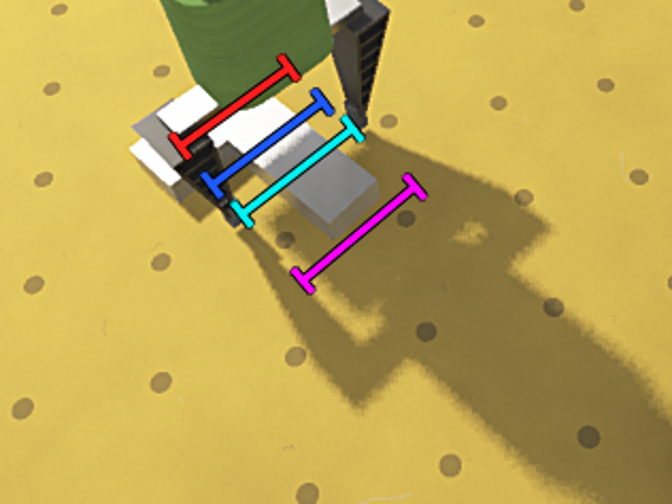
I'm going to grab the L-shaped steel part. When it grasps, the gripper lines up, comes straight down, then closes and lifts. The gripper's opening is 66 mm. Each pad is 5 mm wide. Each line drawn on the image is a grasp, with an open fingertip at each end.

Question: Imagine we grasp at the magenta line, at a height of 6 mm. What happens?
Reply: The fingers miss it, and close on air.
